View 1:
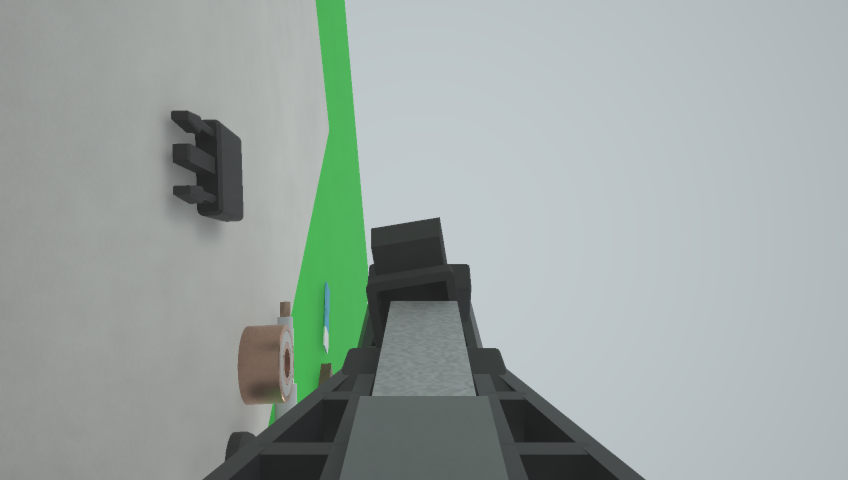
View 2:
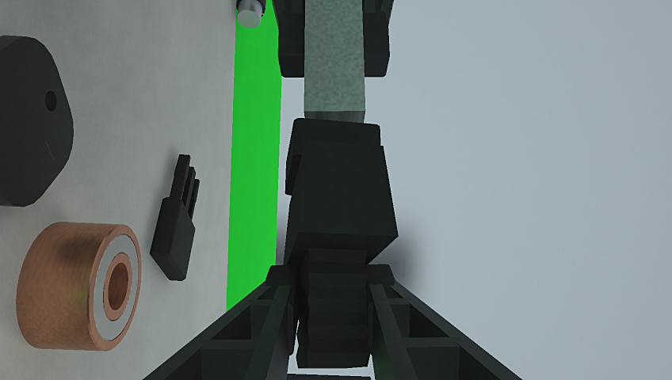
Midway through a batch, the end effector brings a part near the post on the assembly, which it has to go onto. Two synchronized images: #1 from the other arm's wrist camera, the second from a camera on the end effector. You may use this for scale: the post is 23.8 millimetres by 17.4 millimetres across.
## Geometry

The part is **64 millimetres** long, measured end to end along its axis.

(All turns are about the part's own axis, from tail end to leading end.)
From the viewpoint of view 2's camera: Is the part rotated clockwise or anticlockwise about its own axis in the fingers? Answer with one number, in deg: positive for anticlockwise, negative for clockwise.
-9
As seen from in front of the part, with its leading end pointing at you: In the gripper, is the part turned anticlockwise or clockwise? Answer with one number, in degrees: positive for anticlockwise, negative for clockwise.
9
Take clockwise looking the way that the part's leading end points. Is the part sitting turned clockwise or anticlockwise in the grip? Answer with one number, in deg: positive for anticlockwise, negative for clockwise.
-9
